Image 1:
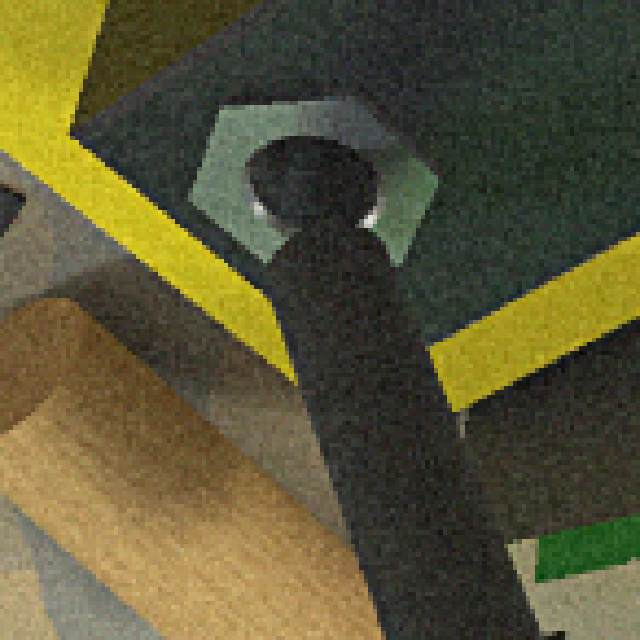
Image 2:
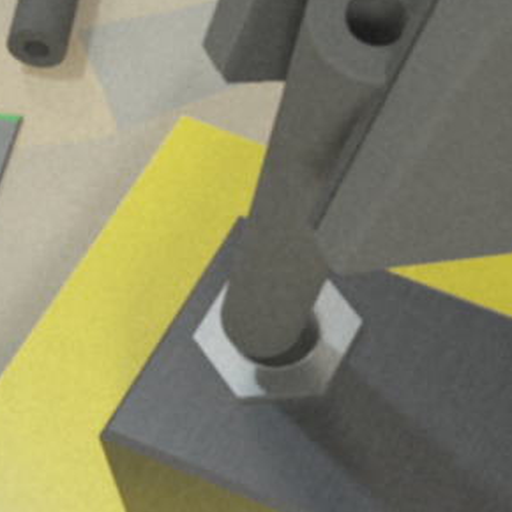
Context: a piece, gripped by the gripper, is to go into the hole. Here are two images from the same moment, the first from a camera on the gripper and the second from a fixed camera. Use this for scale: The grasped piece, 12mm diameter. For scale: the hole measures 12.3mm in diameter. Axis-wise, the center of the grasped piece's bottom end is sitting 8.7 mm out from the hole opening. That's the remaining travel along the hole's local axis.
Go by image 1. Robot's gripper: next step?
Swing the piece's rear end 19° left and 7° away from the camera, pivoting on its tip. Move the piece 2.7 mm left and 2.0 mm toward the camera. Then slide it straight in.
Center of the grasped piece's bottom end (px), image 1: (328, 272)
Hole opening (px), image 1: (313, 189)
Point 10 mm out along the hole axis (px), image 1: (300, 261)
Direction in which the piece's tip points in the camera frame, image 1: [-0.33, -0.69, 0.64]
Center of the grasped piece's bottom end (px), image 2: (262, 315)
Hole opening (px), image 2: (277, 328)
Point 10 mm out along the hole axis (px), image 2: (271, 292)
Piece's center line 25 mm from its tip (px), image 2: (280, 267)
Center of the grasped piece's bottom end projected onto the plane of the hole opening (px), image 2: (268, 347)
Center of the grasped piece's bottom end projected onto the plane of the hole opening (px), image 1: (338, 210)
